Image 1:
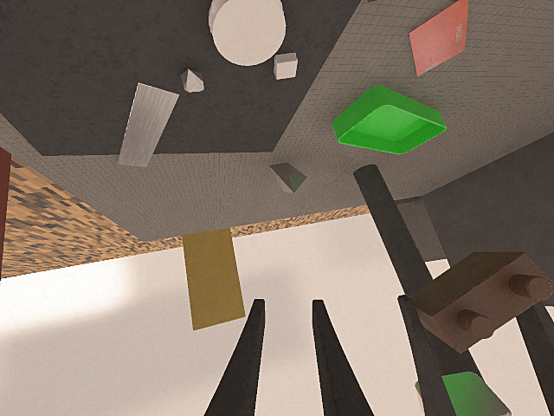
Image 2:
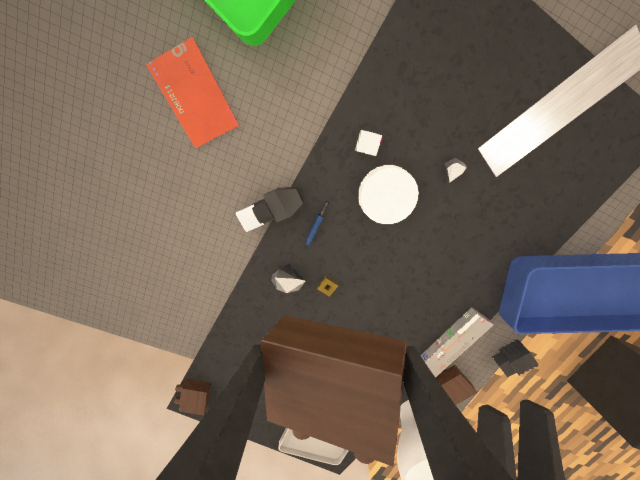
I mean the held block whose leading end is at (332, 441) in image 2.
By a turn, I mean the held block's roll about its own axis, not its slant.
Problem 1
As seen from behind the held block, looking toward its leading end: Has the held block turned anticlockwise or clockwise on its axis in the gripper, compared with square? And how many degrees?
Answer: 19 degrees clockwise

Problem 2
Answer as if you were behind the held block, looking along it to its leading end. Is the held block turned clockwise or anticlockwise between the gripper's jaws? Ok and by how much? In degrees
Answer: 19 degrees clockwise
